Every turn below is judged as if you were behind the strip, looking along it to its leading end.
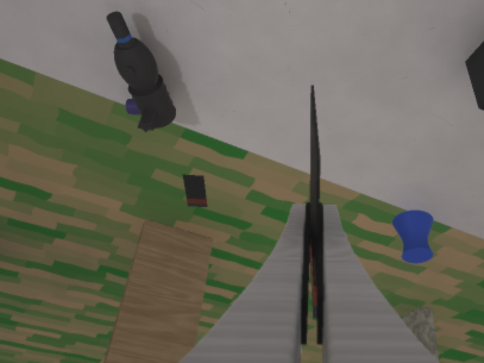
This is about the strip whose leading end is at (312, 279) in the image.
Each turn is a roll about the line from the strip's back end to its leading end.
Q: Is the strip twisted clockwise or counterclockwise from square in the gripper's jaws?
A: Counterclockwise
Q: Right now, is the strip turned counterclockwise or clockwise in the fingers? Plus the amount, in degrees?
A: Counterclockwise, 4 deg
